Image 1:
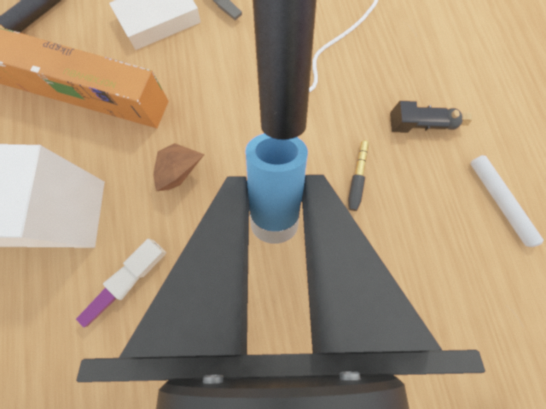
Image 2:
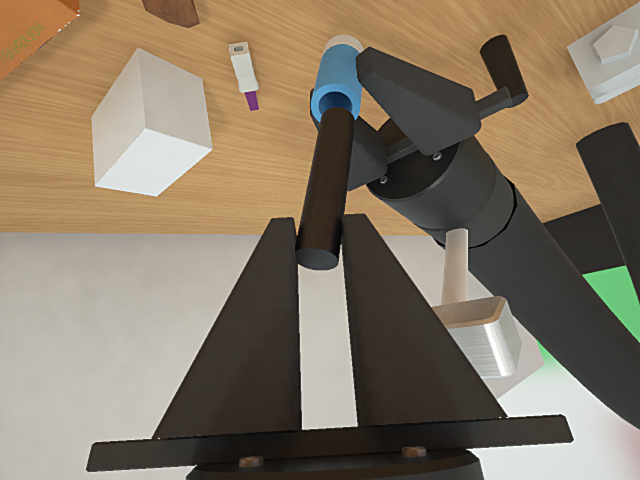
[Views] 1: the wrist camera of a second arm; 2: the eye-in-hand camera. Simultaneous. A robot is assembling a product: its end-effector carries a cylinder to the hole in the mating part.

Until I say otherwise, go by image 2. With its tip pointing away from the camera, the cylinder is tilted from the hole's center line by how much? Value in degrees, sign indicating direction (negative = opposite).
-3
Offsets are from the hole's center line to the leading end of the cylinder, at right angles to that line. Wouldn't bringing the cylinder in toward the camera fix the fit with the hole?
No
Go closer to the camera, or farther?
Farther.
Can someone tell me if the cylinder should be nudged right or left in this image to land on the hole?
It should be nudged left.
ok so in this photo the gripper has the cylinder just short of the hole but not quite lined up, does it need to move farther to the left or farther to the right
farther to the left
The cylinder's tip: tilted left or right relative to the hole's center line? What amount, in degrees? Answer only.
0 degrees
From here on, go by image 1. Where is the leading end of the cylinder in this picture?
(283, 125)
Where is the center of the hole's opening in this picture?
(276, 150)
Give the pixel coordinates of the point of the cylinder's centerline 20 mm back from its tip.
(284, 60)
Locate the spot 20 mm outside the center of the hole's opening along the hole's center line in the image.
(278, 96)
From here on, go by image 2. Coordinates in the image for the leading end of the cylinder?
(337, 121)
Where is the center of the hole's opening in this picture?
(335, 107)
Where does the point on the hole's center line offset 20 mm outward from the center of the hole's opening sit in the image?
(330, 136)
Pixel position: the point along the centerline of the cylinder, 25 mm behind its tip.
(330, 165)
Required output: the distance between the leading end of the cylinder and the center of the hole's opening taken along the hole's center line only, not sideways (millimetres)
11
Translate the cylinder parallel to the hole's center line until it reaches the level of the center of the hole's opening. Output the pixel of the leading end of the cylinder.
(340, 106)
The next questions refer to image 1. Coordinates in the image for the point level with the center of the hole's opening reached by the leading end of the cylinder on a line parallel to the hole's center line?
(282, 152)
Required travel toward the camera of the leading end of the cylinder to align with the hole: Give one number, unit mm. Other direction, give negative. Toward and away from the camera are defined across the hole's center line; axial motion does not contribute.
-1
